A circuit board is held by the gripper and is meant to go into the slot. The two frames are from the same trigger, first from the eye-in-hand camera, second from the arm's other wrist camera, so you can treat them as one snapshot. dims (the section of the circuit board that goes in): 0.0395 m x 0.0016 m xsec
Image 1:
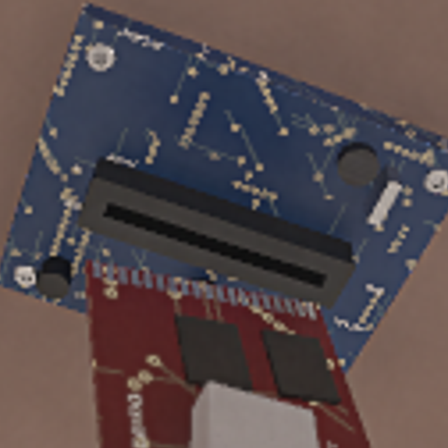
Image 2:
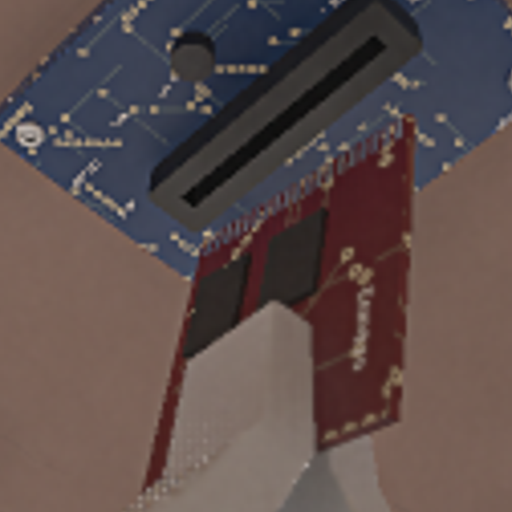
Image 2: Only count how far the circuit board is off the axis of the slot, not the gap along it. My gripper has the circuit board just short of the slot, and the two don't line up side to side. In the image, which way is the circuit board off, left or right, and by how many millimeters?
Right, 3.1 mm
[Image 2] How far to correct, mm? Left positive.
3.1 mm
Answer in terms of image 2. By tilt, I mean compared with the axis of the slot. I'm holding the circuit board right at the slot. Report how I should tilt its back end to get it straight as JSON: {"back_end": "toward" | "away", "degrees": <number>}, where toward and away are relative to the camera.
{"back_end": "toward", "degrees": 8}
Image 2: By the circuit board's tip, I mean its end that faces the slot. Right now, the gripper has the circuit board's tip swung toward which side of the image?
Right
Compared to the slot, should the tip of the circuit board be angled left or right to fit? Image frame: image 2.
Left.
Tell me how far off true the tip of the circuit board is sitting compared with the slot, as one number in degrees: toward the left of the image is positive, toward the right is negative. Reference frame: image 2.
-8°
